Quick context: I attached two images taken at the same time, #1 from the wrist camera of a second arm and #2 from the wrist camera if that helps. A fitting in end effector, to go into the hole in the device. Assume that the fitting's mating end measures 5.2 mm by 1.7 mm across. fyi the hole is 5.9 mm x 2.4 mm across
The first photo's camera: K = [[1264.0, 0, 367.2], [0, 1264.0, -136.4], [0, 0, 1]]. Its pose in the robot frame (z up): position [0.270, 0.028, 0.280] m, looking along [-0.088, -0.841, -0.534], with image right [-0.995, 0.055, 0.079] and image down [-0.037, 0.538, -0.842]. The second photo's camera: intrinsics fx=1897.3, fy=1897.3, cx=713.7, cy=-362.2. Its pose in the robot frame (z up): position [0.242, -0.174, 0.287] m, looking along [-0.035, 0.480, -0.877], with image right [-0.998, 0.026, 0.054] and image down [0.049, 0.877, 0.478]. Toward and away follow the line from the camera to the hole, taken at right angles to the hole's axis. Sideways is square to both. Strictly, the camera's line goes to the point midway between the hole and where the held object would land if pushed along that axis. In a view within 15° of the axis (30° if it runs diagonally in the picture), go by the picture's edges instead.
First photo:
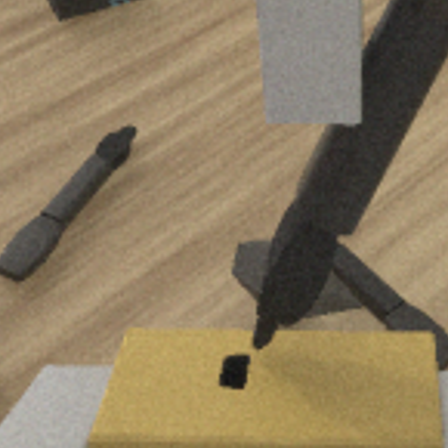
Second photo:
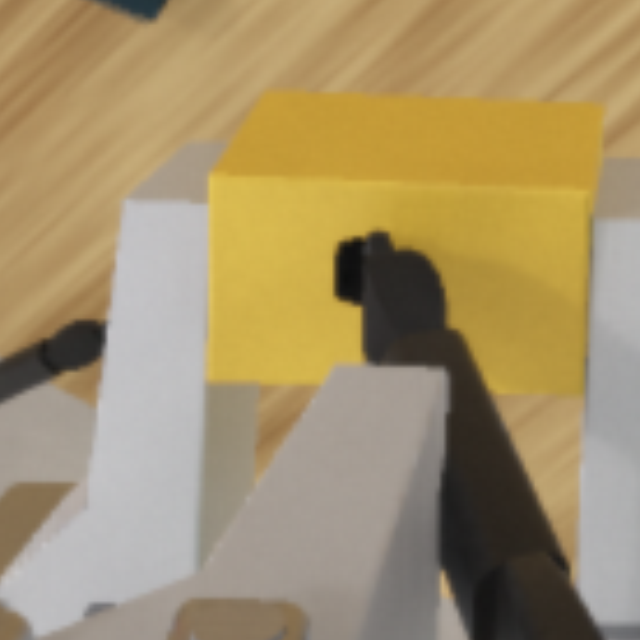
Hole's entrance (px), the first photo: (234, 371)
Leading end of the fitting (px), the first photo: (256, 339)
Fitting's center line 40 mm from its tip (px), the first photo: (424, 16)
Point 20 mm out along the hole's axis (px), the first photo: (233, 181)
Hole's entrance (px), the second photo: (350, 271)
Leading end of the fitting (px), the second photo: (370, 245)
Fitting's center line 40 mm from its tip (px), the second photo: (512, 586)
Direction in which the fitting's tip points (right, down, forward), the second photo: [-0.39, -0.28, 0.88]
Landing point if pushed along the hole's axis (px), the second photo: (374, 237)
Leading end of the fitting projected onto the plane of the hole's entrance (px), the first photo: (256, 353)

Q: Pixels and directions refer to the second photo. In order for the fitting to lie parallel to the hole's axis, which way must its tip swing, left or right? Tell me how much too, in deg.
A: Right, 25°

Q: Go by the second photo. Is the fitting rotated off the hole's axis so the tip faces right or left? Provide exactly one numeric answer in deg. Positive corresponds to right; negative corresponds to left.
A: -25

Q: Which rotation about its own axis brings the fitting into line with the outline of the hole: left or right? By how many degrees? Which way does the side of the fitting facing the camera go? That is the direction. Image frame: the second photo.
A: Left, 1°

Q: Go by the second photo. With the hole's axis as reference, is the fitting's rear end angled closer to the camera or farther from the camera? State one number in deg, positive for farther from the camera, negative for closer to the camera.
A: 0

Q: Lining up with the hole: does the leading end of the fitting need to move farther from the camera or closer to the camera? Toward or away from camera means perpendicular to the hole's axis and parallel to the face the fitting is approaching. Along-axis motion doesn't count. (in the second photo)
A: Farther
